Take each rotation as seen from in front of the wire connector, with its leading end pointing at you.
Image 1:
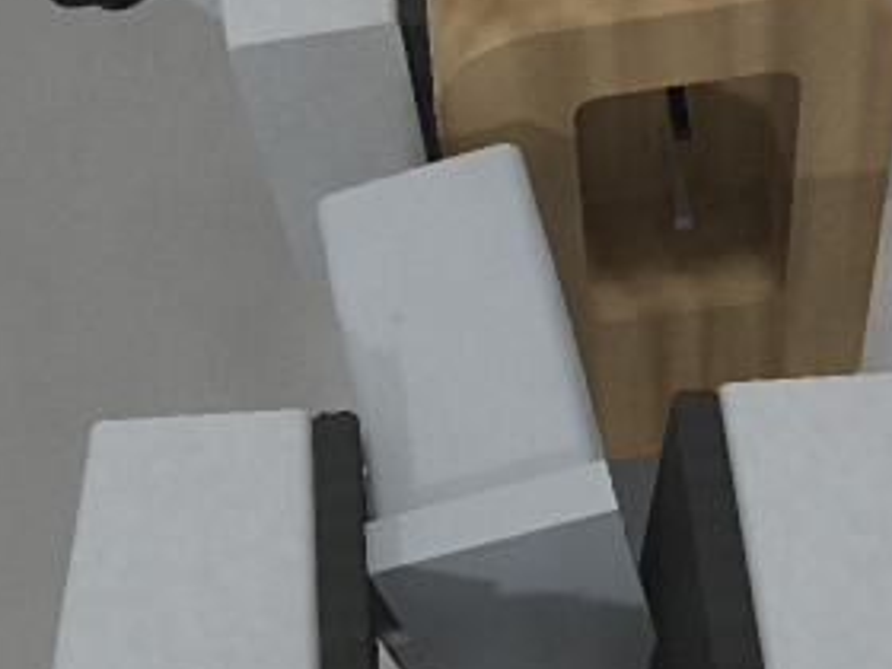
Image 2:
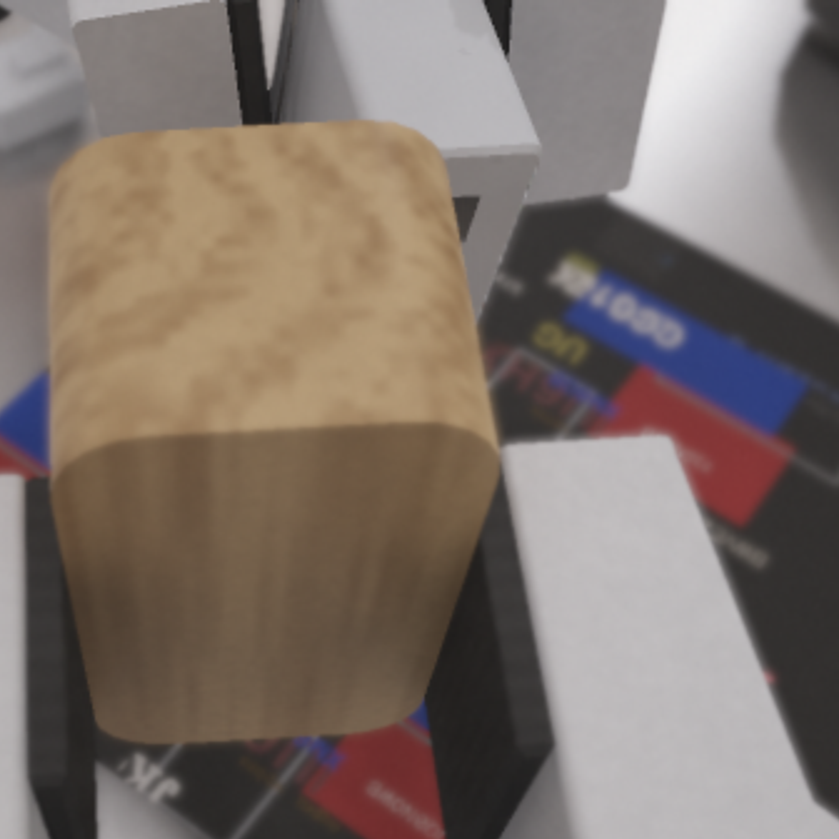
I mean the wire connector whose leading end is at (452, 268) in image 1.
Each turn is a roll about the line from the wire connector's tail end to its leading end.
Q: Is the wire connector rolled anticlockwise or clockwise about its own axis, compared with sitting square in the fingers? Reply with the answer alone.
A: clockwise
